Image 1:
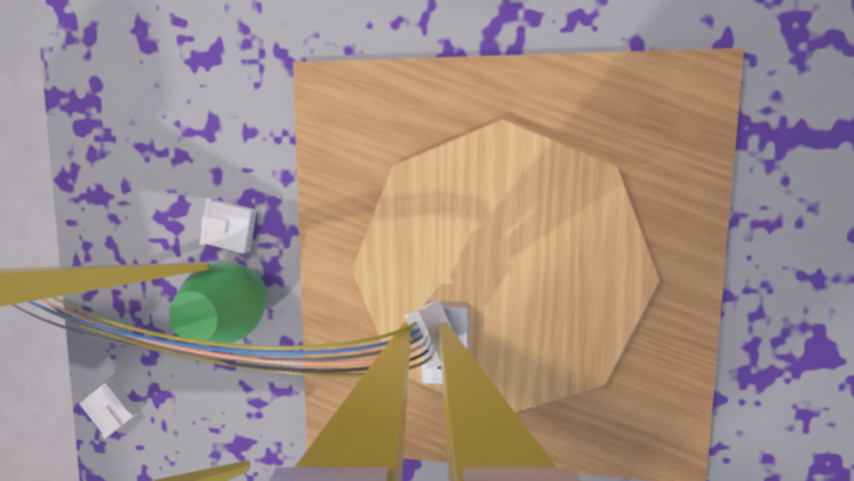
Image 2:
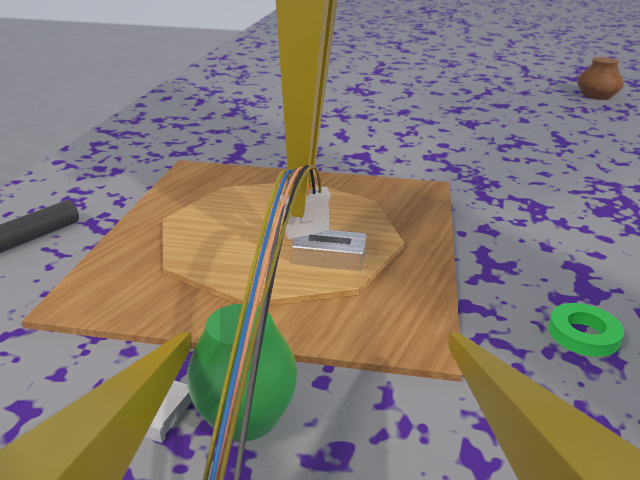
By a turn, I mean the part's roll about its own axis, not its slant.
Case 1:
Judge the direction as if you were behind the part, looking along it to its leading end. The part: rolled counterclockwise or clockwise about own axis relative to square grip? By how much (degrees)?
Counterclockwise, 25°
